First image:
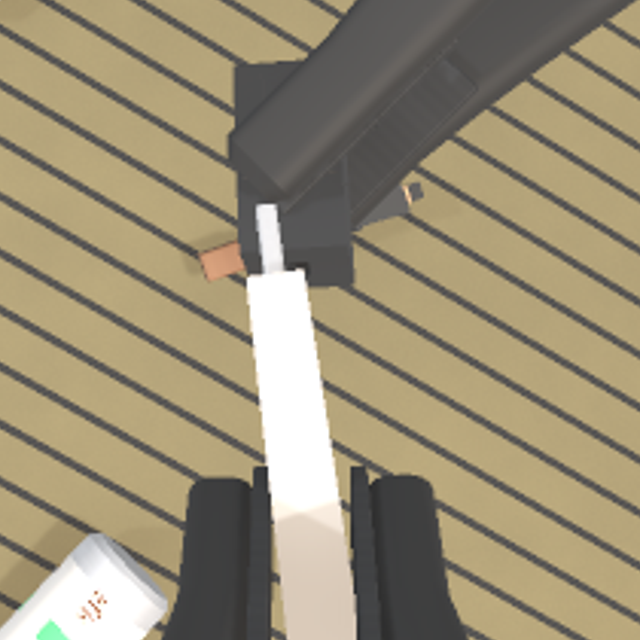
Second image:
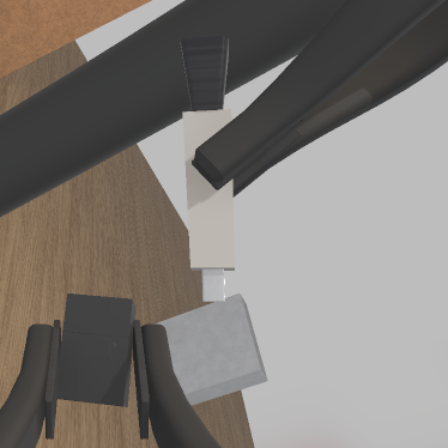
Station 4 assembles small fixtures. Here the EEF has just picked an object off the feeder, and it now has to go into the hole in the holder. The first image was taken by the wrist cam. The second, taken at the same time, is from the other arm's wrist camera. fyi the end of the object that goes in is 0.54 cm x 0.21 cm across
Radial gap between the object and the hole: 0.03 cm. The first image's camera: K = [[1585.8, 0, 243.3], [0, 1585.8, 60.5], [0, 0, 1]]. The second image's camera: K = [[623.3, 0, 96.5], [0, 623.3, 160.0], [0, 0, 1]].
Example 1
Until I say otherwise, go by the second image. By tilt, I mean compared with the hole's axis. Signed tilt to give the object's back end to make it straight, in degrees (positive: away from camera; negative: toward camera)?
+5°

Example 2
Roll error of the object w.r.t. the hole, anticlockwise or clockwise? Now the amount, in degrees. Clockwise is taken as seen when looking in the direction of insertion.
4 deg clockwise

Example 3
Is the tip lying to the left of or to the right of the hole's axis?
Right

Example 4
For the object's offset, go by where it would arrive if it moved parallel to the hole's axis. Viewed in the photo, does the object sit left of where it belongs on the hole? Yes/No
No
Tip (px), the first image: (266, 211)
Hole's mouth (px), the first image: (299, 269)
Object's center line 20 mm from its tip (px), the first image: (291, 404)
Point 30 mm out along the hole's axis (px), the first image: (311, 527)
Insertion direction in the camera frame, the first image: [-0.03, -0.90, 0.43]
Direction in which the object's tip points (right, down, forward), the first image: [-0.12, -0.92, 0.36]
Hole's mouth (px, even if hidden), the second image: (102, 300)
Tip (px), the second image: (214, 301)
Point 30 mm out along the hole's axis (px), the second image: (114, 187)
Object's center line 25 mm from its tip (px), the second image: (210, 202)
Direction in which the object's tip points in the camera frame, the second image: [-0.02, 0.96, -0.29]
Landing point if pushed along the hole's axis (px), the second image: (213, 310)
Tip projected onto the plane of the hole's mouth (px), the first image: (265, 191)

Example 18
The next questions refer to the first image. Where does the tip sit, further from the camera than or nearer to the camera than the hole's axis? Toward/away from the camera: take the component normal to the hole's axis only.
Nearer

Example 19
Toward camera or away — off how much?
27.1 mm toward the camera.

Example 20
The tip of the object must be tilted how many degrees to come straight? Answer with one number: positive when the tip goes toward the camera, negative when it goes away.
-4°

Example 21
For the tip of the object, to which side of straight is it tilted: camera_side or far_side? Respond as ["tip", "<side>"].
["tip", "camera_side"]

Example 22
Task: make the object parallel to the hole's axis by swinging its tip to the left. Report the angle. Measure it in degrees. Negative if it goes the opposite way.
-5
